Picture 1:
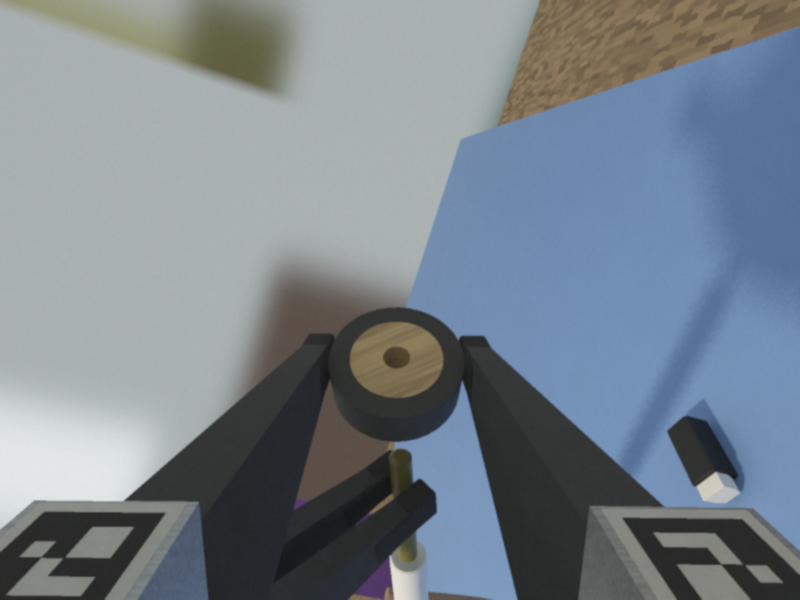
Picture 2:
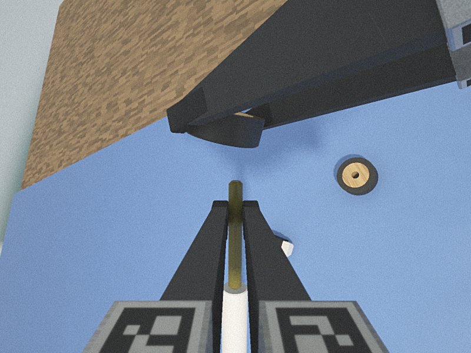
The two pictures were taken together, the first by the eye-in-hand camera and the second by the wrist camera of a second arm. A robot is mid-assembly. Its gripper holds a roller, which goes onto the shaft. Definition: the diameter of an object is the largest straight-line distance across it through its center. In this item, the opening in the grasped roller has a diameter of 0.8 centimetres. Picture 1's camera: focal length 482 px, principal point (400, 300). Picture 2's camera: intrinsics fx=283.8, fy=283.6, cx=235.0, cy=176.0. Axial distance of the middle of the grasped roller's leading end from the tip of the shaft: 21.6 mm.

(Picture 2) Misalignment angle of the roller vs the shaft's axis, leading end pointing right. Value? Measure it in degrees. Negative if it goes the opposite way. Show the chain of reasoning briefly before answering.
Leading end at (221, 138)
10 mm back along its center line: (225, 119)
If it were straight, that would be at (221, 118)
The difference has a component of 4.1 px right
At about 1.94 px/mm, that's 4.1 / 1.94 = 2.1 mm
Its rear end leans asin(2.1 / 10) = 12° that way, so its leading end points left
=> -12
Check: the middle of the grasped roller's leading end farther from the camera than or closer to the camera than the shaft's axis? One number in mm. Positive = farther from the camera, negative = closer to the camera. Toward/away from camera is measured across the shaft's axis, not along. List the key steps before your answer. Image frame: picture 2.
Picture 2: leading end at (221, 138), shaft at (235, 180)
Picture 1: leading end at (396, 384), shaft at (400, 454)
Let g be the gap along the axis, d the offset away from picture 2's camera, and s the offset to the right in picture 2
s ≈ -7.4 mm
In picture 2 it looks 22.4 mm out along the axis: 0.98 g + 0.2 d + 0.01 s = 22.4
In picture 1 it looks 0.5 mm across the axis (right is positive): 0.79 d + 0.61 s = 0.5
Solving: g = 21.6 mm, d = 6.3 mm
=> 6.3
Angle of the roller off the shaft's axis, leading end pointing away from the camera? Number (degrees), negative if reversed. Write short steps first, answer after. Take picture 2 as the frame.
If it were straight, the roller would be seen about 87° from end-on
It's seen about 81° from end-on
Its rear end leans 87 - 81 = 6° closer to the camera, so its leading end points farther from the camera
=> 6
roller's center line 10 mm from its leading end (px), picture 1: (396, 365)
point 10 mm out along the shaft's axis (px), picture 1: (398, 433)
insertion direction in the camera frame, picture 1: [0.05, 0.83, 0.56]
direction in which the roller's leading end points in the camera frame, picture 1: [-0.01, 0.68, 0.73]
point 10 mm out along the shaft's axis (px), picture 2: (235, 161)
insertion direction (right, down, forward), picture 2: [-0.01, 0.98, 0.18]
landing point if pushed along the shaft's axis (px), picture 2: (221, 178)
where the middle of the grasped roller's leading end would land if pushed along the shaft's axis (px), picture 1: (399, 431)
